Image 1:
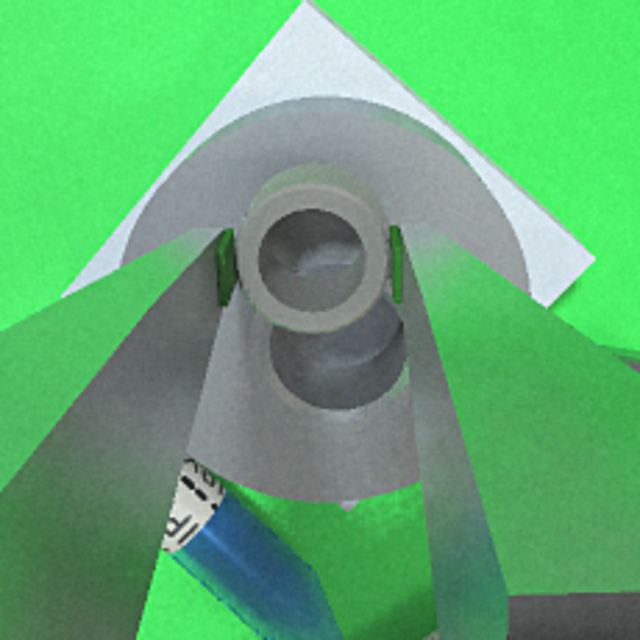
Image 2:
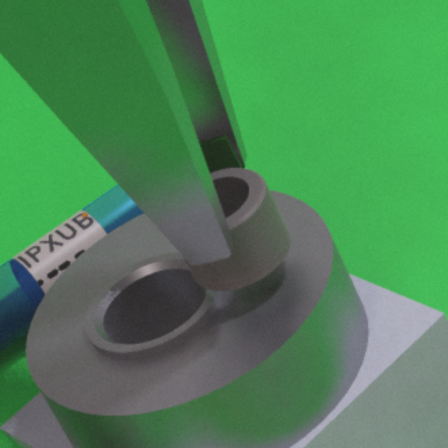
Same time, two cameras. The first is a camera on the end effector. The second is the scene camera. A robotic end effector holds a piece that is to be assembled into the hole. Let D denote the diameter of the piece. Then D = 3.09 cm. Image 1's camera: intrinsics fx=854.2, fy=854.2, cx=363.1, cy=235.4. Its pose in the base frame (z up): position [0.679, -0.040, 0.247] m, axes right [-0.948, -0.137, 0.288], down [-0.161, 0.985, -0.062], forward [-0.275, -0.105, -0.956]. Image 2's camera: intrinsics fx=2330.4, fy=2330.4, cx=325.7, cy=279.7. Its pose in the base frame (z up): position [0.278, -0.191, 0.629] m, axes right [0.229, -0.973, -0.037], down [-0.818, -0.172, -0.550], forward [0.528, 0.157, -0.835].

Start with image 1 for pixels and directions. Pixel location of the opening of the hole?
(338, 351)
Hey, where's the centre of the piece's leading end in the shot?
(316, 232)
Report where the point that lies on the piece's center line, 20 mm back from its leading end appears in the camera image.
(312, 259)
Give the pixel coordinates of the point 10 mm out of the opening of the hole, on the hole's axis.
(338, 368)
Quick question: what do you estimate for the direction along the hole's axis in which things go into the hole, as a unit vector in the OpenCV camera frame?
[-0.02, -0.27, 0.96]
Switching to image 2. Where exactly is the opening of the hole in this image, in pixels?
(151, 301)
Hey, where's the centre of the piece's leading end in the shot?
(241, 254)
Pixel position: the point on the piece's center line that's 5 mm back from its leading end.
(235, 242)
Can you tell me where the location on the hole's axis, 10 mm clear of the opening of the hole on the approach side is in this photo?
(138, 276)
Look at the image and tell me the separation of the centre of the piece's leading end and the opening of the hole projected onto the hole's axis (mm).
6.1 mm
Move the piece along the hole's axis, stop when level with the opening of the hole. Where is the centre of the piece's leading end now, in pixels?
(248, 270)
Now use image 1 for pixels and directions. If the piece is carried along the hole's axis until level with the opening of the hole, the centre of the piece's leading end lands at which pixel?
(317, 225)
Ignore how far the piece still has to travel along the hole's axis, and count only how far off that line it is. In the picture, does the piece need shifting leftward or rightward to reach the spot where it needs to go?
It needs shifting rightward.
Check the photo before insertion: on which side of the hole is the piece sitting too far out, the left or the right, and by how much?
The left, 7.1 mm
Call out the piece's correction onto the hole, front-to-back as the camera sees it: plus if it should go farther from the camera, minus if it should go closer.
+30.0 mm
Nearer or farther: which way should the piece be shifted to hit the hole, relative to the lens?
Farther
